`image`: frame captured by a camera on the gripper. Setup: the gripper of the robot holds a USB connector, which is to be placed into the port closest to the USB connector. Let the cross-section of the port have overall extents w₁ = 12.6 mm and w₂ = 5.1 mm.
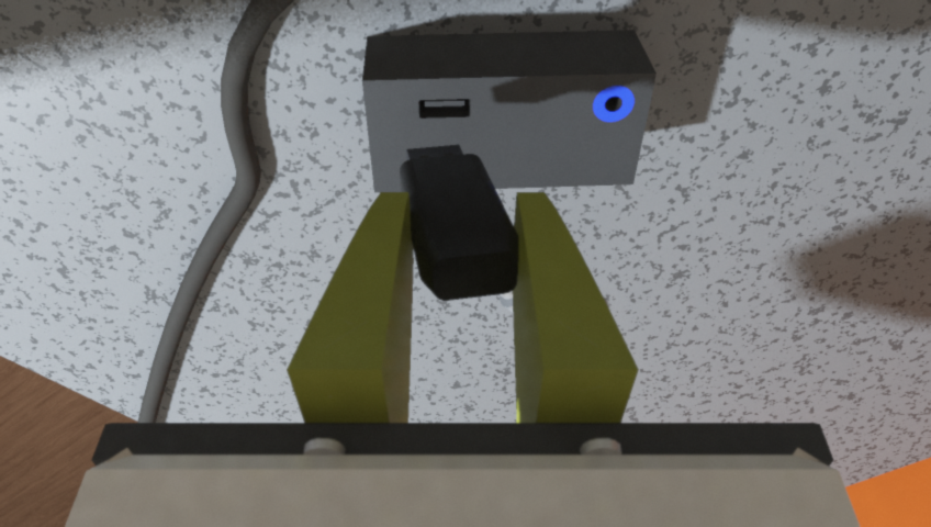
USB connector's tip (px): [433, 155]
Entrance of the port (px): [444, 108]
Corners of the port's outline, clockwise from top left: [418, 100], [470, 98], [470, 117], [419, 118]
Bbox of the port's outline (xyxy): [418, 98, 470, 118]
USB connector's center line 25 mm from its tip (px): [450, 205]
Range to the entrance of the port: 17.4 cm
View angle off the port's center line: 31°
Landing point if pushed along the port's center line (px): [432, 112]
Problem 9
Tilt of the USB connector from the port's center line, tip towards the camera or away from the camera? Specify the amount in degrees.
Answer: 12° away
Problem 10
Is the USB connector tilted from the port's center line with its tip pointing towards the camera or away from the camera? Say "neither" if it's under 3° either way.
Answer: Away
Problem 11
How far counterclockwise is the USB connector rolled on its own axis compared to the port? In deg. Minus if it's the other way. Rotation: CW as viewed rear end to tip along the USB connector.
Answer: 0
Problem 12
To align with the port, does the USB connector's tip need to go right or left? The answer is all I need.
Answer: Right
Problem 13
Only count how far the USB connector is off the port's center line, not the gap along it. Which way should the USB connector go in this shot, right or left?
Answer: It should go right.
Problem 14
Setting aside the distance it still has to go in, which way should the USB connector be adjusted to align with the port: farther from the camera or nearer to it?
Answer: Nearer
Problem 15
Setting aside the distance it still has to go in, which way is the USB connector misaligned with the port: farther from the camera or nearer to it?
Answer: Farther
